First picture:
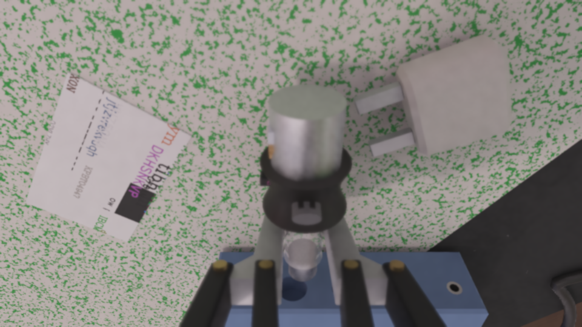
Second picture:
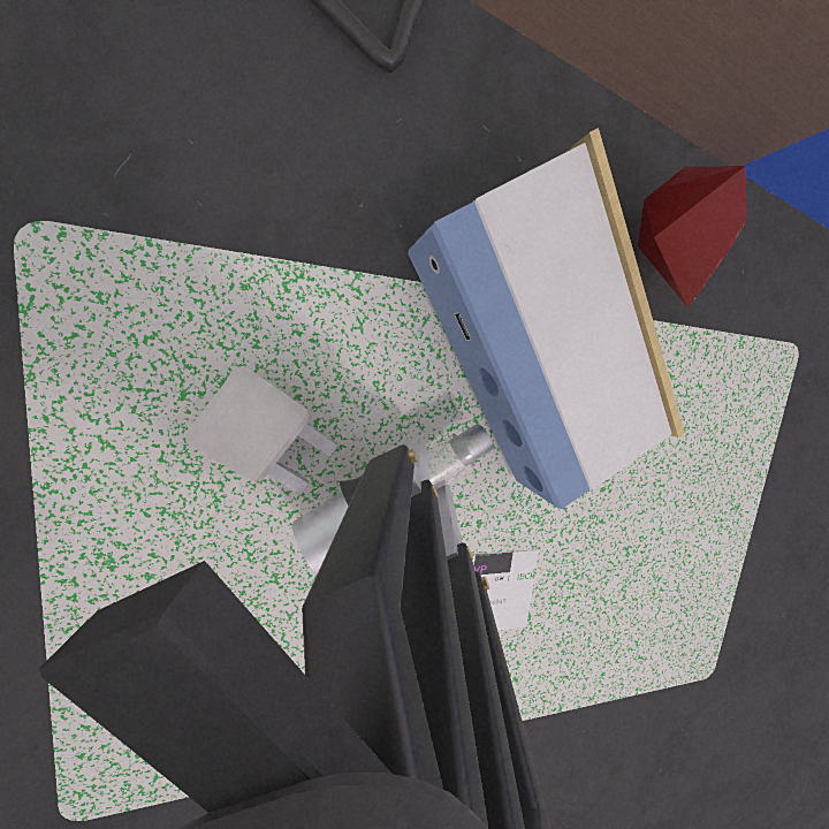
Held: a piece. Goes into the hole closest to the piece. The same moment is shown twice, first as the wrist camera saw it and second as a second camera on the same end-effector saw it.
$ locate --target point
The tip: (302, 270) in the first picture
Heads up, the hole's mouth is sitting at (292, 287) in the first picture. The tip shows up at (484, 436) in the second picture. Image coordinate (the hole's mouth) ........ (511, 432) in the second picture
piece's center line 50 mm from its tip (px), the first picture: (304, 195)
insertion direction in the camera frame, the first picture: [0.00, 0.80, 0.60]
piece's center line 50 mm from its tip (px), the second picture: (395, 493)
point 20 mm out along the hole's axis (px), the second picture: (477, 454)
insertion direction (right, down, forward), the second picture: [0.85, -0.51, 0.14]
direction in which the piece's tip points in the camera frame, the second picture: [0.85, -0.51, 0.14]
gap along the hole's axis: 11.8 mm
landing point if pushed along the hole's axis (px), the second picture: (504, 423)
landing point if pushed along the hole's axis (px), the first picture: (302, 284)

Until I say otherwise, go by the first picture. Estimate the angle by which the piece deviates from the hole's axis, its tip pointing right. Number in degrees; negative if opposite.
0
